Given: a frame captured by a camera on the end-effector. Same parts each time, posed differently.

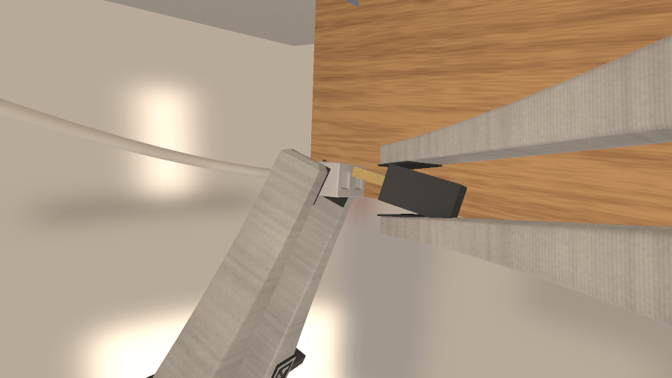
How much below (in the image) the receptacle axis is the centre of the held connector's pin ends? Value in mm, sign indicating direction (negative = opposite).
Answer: -3.4
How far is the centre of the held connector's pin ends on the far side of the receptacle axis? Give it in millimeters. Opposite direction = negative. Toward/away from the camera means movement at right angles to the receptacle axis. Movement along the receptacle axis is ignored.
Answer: 4.0
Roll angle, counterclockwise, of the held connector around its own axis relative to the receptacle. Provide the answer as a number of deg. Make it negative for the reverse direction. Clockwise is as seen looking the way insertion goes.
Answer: -2
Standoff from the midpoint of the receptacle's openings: 1.0 mm

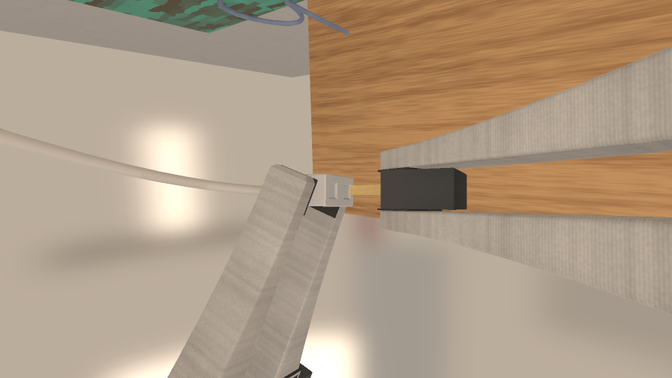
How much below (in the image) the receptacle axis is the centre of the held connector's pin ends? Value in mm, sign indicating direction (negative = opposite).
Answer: 0.0
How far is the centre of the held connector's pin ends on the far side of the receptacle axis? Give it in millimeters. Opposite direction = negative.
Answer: 0.0
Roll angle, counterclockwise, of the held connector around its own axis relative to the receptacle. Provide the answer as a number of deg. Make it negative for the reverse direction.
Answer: 0
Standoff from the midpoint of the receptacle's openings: 8.1 mm

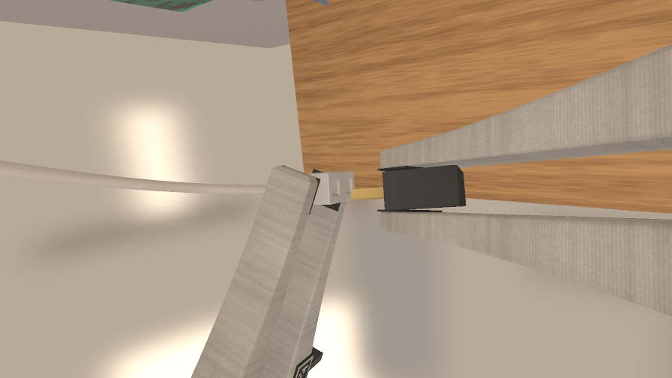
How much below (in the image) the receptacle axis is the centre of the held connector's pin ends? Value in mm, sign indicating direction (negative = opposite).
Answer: 3.5
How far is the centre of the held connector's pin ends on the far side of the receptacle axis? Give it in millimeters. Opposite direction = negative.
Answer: -3.8
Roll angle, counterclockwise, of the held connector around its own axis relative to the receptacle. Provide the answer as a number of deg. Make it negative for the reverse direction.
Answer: -6
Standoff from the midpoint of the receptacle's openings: 8.3 mm

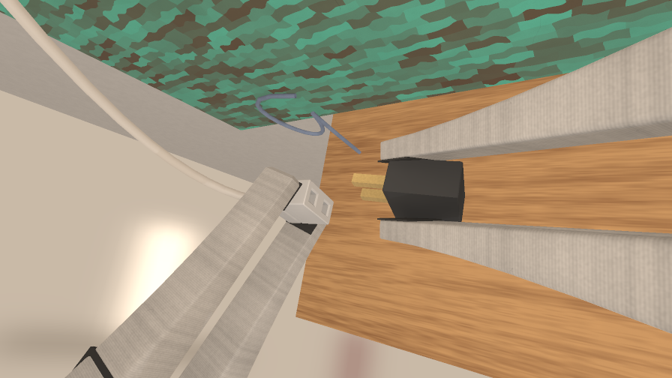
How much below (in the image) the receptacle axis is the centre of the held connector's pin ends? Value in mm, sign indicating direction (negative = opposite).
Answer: -6.5
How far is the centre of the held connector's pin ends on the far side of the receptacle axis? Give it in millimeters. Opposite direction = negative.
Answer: -14.9
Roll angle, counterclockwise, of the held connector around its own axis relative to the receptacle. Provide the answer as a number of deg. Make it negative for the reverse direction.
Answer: -1
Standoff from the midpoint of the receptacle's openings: 26.1 mm

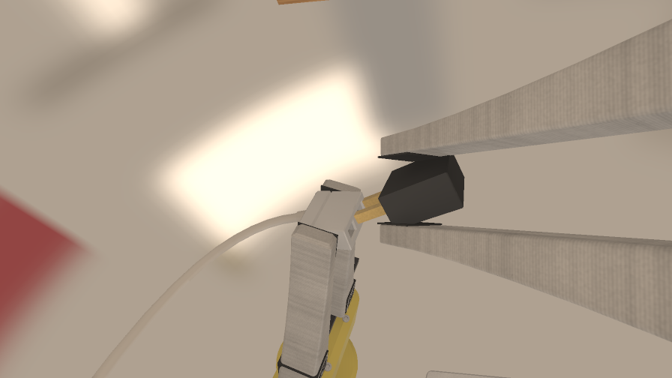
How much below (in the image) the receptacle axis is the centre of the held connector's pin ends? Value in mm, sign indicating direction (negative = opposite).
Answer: -4.1
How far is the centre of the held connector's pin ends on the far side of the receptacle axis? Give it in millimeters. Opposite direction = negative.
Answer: -14.2
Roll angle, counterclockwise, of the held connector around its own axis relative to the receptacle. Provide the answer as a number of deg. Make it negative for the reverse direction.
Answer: -16
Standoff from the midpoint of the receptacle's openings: 7.8 mm

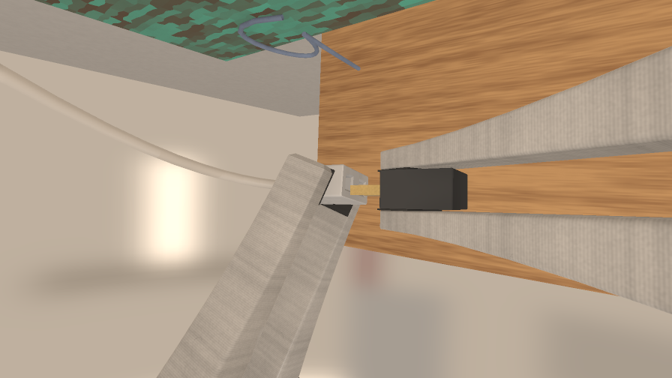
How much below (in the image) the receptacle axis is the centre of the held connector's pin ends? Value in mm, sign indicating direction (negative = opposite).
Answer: 2.0
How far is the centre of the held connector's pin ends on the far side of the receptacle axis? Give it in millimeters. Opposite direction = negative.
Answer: -2.1
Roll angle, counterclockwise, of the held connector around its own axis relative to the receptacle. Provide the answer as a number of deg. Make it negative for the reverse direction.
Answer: 7
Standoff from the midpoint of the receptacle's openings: 2.5 mm

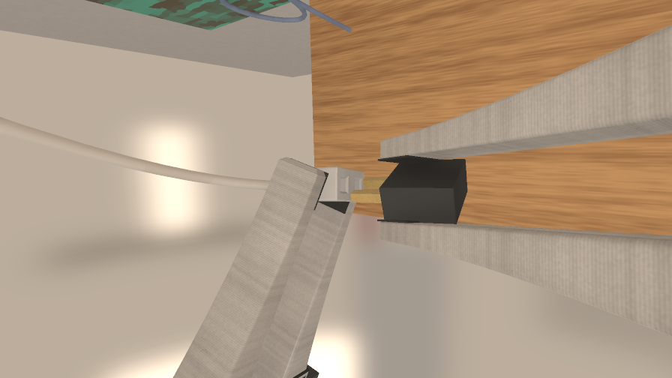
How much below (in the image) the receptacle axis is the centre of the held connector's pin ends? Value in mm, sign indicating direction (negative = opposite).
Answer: 1.5
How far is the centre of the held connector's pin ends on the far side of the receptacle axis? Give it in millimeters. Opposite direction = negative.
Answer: 2.7
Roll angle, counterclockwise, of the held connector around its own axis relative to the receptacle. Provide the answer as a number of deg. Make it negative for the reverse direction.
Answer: 28
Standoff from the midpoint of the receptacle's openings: 1.9 mm

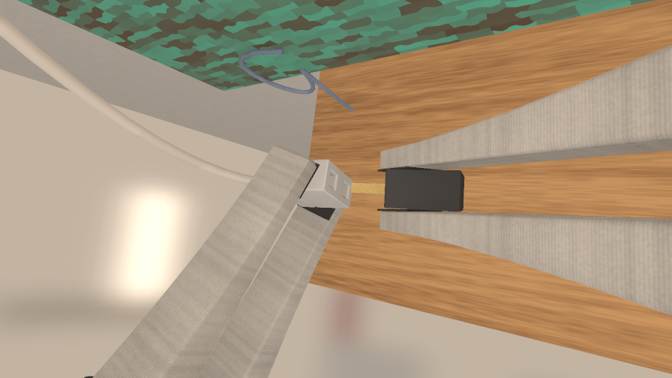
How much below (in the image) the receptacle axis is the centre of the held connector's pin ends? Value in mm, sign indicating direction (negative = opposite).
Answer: 1.3
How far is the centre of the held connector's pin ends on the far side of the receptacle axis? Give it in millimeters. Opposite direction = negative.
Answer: 2.1
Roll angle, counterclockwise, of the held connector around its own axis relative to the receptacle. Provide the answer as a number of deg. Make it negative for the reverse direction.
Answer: 16
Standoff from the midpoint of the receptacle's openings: 6.6 mm
